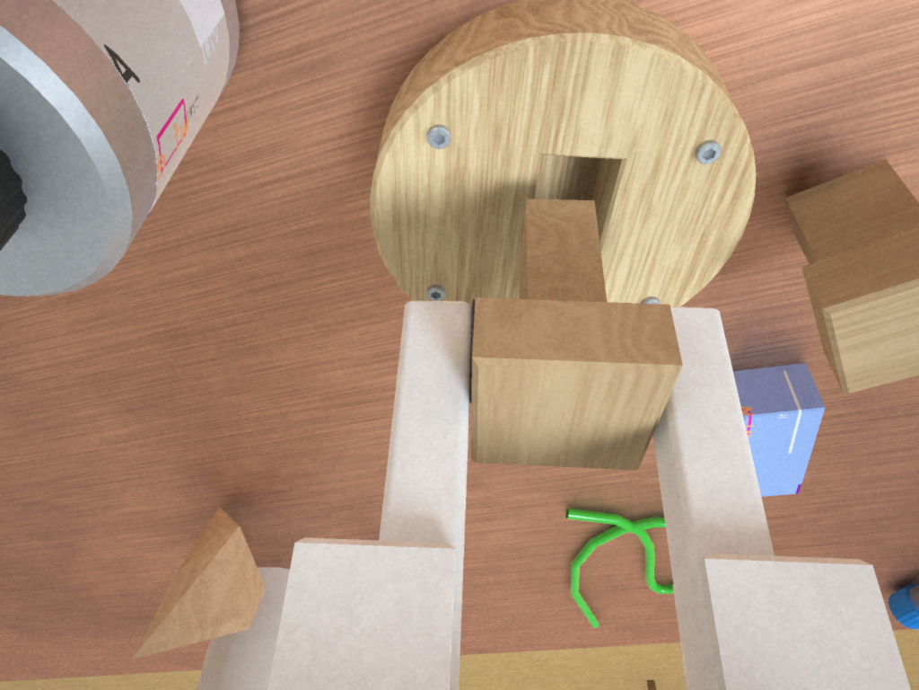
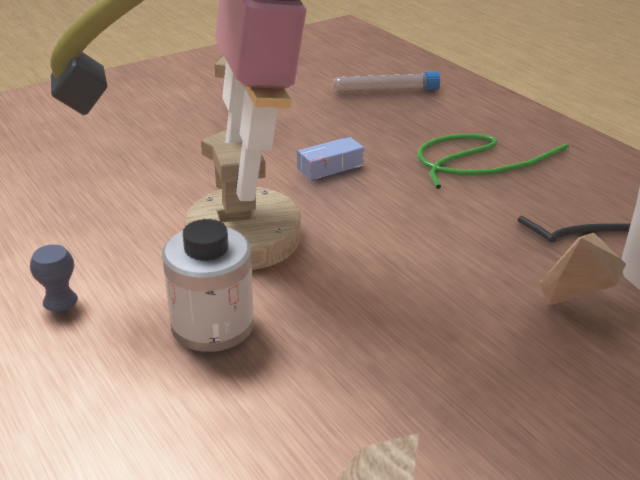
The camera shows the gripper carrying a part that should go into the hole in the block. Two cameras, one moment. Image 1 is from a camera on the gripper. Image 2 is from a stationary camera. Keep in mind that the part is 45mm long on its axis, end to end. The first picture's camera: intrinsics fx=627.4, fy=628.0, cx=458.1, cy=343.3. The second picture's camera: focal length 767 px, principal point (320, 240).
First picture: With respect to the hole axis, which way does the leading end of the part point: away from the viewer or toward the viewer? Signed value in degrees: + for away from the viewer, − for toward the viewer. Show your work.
Leading end at (554, 242)
30 mm back along its center line: (560, 354)
If it were straight, that would be at (565, 350)
The difference has a component of 3.2 px away from the viewer
At about 3.68 px/mm, that's 3.2 / 3.68 = 0.9 mm
Its rear end leans asin(0.9 / 30) = 2° that way, so its leading end points toward the viewer
So: -2

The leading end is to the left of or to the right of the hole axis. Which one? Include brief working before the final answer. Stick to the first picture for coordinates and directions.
Leading end at (554, 242), hole at (571, 210)
Gap along the axis ≈ 8.7 mm
Pushed straight in, it lands at (551, 216)
Its miss has a component of 20.2 px to the left
Scale that way ≈ 4.7 px/mm
Offset = 20.2 / 4.7 = 4.3 mm
So: left

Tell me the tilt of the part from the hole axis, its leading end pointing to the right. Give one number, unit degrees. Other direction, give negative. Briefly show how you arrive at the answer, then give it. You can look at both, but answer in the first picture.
Leading end at (554, 242)
30 mm back along its center line: (560, 354)
If it were straight, that would be at (565, 350)
The difference has a component of 5.1 px to the left
At about 5.71 px/mm, that's 5.1 / 5.71 = 0.9 mm
Its rear end leans asin(0.9 / 30) = 2° that way, so its leading end points to the right
So: 2

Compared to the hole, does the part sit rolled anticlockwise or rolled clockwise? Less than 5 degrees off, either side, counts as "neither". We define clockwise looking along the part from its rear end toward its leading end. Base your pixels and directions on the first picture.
neither

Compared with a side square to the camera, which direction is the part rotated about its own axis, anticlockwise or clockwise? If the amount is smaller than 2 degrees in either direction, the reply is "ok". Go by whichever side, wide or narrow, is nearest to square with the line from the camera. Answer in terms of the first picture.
clockwise

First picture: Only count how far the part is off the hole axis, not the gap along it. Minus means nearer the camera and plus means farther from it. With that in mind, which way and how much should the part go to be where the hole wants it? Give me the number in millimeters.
-1.0 mm

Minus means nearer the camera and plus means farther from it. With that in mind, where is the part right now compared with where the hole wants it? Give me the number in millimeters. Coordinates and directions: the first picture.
+1.0 mm
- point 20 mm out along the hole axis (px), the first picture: (579, 272)
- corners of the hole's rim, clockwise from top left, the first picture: (541, 156), (622, 161), (597, 256), (526, 252)
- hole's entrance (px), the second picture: (235, 214)
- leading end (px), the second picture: (238, 206)
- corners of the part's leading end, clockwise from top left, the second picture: (222, 203), (251, 199), (255, 209), (225, 213)
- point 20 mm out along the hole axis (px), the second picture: (234, 190)
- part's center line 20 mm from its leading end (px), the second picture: (238, 182)
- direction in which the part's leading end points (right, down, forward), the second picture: [-0.06, 0.81, 0.58]
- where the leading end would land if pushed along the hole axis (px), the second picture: (239, 216)
